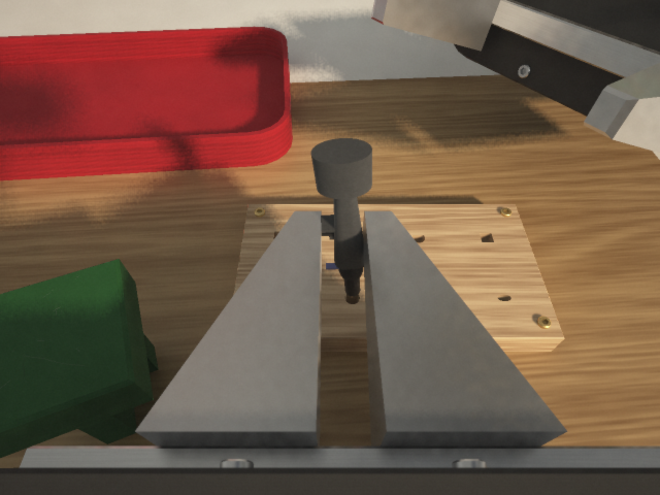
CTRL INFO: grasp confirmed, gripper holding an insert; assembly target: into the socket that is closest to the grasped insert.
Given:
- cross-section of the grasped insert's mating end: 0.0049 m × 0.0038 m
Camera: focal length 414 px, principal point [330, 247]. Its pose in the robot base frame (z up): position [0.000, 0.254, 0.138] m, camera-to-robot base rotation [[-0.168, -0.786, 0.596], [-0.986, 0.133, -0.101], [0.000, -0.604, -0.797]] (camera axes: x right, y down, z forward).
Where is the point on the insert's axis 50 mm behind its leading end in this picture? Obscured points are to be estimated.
[344, 190]

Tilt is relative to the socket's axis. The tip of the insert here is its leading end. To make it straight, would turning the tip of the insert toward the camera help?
Yes

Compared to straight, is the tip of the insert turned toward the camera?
No

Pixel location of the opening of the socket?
[352, 297]

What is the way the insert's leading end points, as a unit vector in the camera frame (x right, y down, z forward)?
[0.08, 0.54, 0.84]

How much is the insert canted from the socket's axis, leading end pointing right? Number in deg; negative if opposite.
+4

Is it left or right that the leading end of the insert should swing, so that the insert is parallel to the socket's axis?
left

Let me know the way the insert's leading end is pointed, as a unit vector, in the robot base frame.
[0.06, -0.09, -0.99]

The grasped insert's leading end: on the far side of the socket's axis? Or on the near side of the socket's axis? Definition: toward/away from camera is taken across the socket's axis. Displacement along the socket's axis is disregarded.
near side

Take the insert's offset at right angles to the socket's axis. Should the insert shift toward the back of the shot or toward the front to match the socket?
Toward the back

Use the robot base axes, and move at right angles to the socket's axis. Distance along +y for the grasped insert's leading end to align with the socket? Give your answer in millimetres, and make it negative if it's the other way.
-1.3

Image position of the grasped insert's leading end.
[352, 291]

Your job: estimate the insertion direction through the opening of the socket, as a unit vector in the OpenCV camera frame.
[0.00, 0.60, 0.80]

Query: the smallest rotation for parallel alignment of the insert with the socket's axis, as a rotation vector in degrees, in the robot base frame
[5, 3, 0]

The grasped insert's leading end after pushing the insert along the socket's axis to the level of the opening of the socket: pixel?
[351, 309]

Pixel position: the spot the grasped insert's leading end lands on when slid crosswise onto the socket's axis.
[353, 279]

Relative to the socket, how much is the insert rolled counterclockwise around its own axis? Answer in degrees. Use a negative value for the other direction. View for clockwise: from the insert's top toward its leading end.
0

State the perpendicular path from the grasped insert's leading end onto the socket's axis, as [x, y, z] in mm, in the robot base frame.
[4.4, -1.3, 0.0]

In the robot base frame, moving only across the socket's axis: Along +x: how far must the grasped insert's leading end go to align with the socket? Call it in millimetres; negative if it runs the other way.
+4.4
